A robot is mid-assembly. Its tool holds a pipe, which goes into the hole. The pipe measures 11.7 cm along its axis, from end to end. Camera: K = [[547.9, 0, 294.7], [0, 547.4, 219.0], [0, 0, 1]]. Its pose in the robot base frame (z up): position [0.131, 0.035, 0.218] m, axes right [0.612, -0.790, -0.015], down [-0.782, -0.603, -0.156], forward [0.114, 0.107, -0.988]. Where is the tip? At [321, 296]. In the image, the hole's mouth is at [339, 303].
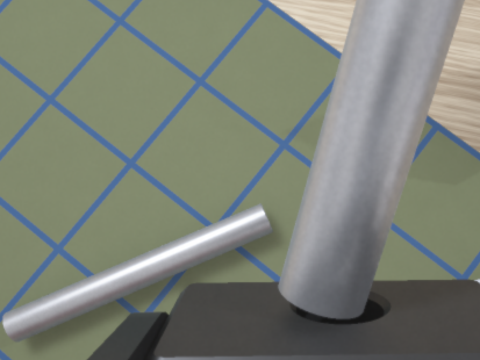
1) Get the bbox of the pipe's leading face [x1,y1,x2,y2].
[278, 276, 363, 318]

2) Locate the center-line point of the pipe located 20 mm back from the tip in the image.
[358, 172]

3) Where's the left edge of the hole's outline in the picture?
[296, 303]

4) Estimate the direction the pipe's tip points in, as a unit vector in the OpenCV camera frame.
[-0.25, 0.93, 0.28]

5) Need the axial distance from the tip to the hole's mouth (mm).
2

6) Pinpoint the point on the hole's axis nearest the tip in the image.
[340, 292]

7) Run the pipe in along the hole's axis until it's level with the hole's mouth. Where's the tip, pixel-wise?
[321, 308]

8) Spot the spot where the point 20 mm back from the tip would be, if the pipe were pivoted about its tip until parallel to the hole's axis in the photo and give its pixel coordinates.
[321, 166]

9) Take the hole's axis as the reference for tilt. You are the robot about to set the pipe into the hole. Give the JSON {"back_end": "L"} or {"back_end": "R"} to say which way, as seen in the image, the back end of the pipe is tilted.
{"back_end": "R"}

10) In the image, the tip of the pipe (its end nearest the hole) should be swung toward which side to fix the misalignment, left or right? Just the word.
right

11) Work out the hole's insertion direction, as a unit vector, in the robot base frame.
[-0.73, -0.57, -0.37]

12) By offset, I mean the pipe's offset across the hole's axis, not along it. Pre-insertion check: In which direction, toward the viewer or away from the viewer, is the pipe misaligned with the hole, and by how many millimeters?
Toward the viewer, 2 mm

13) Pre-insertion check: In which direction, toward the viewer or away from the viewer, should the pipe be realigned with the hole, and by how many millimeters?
Away from the viewer, 2 mm

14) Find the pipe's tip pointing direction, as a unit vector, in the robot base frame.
[-0.85, -0.33, -0.42]

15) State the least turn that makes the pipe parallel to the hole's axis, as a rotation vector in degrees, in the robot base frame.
[-7, -1, 14]

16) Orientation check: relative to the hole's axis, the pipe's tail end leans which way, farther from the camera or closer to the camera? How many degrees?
3° closer

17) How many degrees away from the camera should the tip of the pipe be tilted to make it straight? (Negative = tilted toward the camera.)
-3°
